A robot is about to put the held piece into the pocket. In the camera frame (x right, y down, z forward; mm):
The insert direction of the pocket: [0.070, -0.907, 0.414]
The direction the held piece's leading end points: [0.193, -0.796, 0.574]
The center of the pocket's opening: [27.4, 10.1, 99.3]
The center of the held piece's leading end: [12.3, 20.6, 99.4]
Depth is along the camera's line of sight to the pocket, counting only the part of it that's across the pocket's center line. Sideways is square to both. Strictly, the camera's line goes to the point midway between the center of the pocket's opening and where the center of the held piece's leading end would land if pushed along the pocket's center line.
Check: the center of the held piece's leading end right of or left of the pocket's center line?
Left
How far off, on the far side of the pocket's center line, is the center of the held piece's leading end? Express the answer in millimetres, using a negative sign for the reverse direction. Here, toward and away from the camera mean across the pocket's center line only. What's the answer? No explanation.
1.8
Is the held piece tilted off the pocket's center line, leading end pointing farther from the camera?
Yes
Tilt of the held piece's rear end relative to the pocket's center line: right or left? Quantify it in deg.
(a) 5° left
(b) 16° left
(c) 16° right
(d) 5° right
a
